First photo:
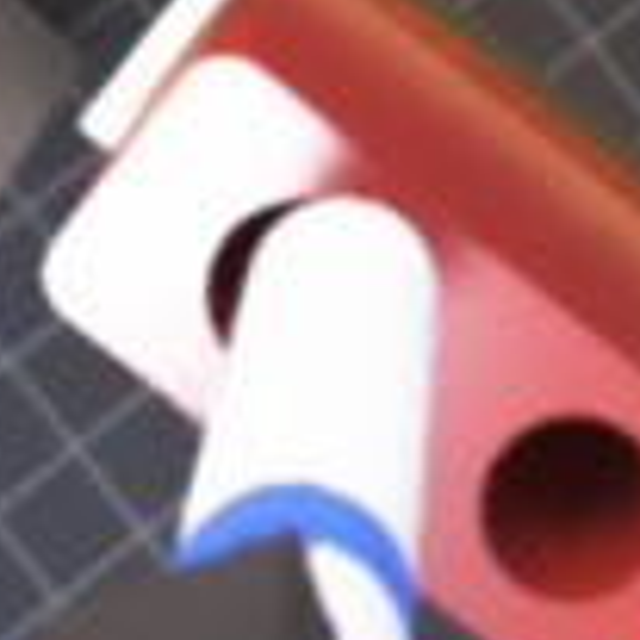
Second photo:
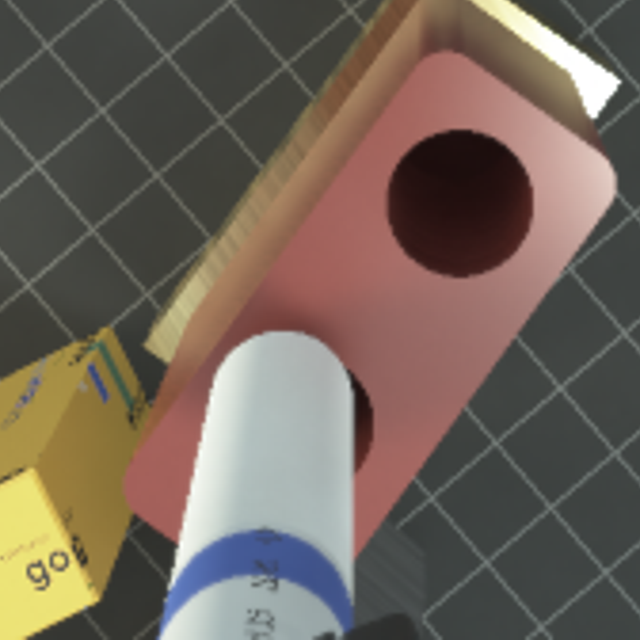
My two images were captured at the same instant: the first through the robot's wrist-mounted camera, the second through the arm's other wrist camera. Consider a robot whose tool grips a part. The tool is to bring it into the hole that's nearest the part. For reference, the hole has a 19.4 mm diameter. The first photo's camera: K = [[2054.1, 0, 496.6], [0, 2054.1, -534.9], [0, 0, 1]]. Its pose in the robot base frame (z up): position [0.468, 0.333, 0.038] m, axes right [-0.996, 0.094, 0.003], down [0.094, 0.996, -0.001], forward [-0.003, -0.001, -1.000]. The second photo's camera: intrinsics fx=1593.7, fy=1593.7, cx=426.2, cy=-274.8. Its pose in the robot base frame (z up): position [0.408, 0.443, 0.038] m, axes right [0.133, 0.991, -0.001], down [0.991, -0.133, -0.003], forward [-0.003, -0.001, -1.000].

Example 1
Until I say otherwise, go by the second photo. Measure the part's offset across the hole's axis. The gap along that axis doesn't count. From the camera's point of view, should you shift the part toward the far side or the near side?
The far side
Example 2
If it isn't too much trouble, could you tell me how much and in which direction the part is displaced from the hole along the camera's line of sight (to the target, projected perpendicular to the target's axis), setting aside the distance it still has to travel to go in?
4.5 mm toward the camera
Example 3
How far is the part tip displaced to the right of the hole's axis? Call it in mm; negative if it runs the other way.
-3.0
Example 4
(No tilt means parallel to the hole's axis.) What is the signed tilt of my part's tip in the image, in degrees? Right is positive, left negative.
-3°
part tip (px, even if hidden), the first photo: x=343, y=287
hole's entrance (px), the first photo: x=295, y=291
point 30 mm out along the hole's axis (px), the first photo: x=262, y=430
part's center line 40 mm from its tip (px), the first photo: x=305, y=510
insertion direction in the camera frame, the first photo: [0.00, 0.00, 1.00]
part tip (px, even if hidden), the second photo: x=281, y=398
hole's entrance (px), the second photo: x=300, y=425
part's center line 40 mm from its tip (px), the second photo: x=264, y=561
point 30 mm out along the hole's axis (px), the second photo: x=278, y=542
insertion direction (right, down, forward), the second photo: [0.00, 0.00, 1.00]
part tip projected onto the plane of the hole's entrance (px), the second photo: x=284, y=386
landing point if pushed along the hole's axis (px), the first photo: x=346, y=273
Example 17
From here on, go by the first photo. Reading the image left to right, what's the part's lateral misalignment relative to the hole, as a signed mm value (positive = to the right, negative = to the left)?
+4.6 mm
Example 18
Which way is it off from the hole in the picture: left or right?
Right
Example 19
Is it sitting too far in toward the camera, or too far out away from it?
Too far in toward the camera
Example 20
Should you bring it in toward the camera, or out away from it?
Out away from it
